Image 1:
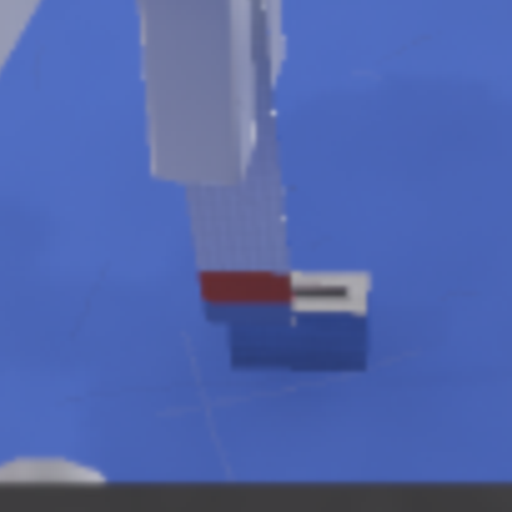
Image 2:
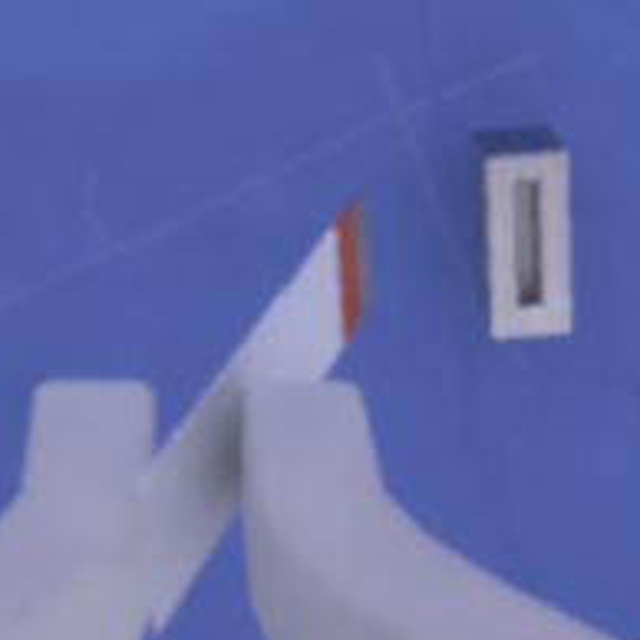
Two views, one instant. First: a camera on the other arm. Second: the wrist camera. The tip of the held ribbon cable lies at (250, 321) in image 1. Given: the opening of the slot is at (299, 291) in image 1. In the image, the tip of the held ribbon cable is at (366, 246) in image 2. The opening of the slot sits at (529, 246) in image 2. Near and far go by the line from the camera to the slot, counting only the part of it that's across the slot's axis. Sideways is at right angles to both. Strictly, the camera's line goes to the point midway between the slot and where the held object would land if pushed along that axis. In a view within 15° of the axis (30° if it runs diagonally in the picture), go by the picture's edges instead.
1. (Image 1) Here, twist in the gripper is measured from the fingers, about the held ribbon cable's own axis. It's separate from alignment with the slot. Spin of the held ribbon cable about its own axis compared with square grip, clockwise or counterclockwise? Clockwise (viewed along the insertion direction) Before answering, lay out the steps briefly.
Across its tip, its midline runs from (206, 320) to (294, 323)
Square in the fingers, that would run from (206, 316) to (294, 326)
So it's rolled about 5° counterclockwise
Answer: Counterclockwise

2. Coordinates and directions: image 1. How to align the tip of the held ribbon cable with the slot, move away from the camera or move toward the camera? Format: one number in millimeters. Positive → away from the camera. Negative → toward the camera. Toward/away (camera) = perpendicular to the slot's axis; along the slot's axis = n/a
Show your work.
Image 1: tip at (250, 321), slot at (299, 291)
Image 2: tip at (366, 246), slot at (529, 246)
Let g be the gap along the axis, d the offset away from image 1's camera, and s the offset to the right in image 1
s ≈ -5.3 mm
In image 1 it looks -2.8 mm out along the axis: 0.75 g + 0.66 d + 0.01 s = -2.8
In image 2 it looks -10.8 mm across the axis (right is positive): 0.96 d - 0.3 s = -10.8
Solving: g = 7.7 mm, d = -12.9 mm
Answer: 12.9

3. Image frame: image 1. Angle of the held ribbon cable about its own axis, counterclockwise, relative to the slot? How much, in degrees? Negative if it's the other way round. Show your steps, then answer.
Across its tip, its midline runs from (206, 320) to (294, 323)
Matched to the slot, that would run from (206, 320) to (294, 323)
So it's rolled about 0°
Answer: 0

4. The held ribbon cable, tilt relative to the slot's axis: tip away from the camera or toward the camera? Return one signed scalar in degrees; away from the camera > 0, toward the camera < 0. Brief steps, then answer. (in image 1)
If it were straight, the held ribbon cable would be seen about 48° from end-on
It's seen about 31° from end-on
Its back end leans 48 - 31 = 17° toward the camera, so its tip points away from the camera
Answer: 17
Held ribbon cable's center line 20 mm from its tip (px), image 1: (237, 215)
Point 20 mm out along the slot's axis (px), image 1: (295, 148)
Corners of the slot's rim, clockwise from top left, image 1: (252, 284), (347, 287), (346, 298), (250, 295)
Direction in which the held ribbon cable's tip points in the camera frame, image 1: [-0.04, 0.66, 0.75]
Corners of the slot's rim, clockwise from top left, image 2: (516, 184), (538, 182), (541, 307), (519, 309)
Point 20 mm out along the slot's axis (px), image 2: (571, 326)
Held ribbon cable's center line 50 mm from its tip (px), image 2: (182, 509)
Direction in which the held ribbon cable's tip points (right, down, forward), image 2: [0.29, -0.36, 0.89]
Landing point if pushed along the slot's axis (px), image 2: (357, 218)
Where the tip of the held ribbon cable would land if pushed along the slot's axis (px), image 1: (253, 377)

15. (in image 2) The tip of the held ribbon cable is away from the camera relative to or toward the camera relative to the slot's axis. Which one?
Toward
